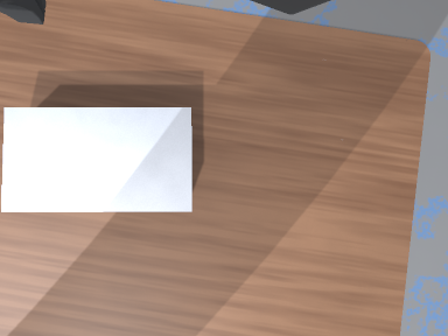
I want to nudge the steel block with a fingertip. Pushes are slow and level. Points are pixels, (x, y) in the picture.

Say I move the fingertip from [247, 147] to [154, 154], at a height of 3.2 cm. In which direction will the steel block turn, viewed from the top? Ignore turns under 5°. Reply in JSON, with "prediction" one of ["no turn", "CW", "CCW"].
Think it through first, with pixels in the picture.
In the picture, it goes mostly left.
The center of mass is at [102, 159].
The push's line passes through the center of mass.
Pushing left, through the center of mass, slides it with almost no turn.
Answer: {"prediction": "no turn"}
